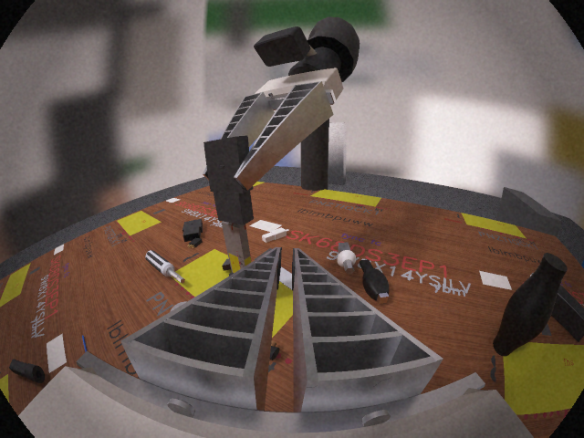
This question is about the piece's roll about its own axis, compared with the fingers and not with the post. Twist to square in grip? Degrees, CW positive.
+8°

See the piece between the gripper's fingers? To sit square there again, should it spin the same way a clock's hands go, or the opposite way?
It should spin the same way as a clock's hands, by 8°.

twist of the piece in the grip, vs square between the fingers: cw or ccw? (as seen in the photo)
ccw

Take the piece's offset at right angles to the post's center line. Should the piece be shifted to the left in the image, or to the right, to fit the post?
It should be shifted to the left.

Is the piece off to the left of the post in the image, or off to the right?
It's off to the right.

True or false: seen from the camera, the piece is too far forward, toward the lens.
True

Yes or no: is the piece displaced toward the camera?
Yes

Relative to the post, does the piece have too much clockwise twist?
No.
